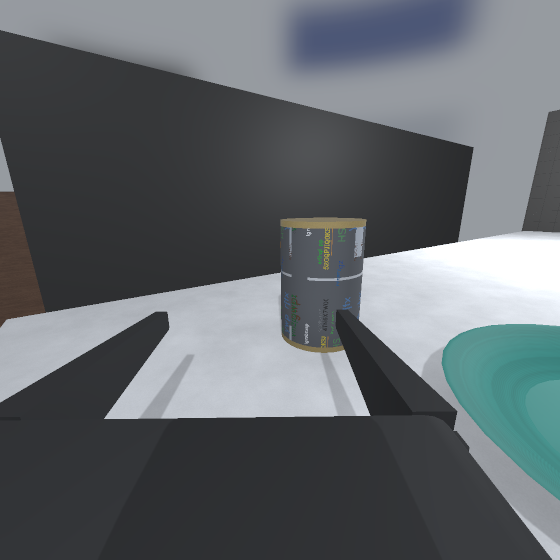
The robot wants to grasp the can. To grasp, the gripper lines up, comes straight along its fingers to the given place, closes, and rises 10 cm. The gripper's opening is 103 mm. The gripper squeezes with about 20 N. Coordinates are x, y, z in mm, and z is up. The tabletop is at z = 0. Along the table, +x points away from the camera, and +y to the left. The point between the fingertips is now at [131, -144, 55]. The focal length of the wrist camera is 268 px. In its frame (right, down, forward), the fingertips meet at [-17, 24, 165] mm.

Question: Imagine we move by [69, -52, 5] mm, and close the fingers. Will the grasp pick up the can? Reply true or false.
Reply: false

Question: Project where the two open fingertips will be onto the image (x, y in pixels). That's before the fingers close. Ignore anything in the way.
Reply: [260, 281] and [380, 280]

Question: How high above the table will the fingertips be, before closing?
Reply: 60 mm
